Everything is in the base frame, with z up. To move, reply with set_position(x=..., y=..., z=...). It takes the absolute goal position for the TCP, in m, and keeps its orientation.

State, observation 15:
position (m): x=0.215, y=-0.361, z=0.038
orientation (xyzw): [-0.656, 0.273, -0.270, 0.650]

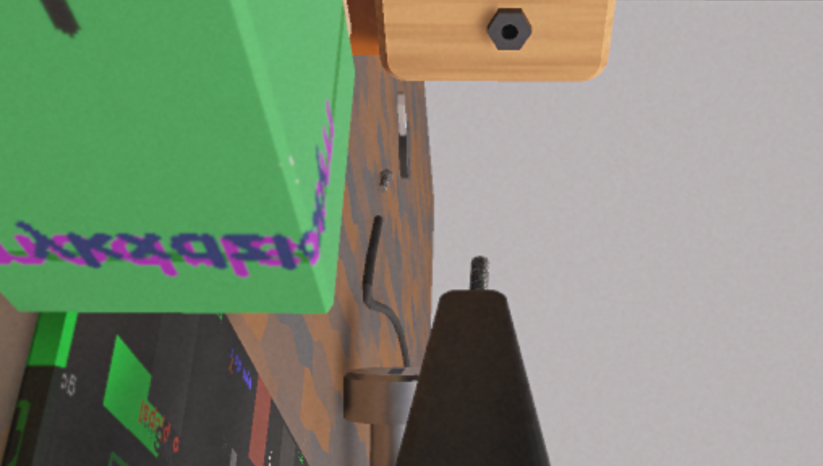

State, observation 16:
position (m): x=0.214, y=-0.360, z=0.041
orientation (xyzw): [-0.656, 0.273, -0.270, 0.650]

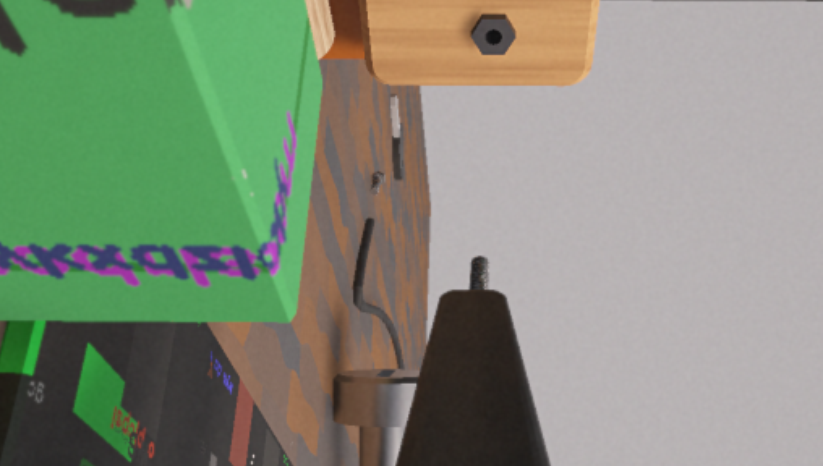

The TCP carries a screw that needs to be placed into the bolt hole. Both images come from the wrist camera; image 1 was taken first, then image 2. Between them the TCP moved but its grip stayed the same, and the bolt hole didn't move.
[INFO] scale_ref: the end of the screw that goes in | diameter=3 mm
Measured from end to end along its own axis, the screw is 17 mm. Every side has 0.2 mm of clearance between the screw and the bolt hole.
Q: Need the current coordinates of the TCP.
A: x=0.214, y=-0.360, z=0.041
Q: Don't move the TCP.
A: set_position(x=0.214, y=-0.360, z=0.041)
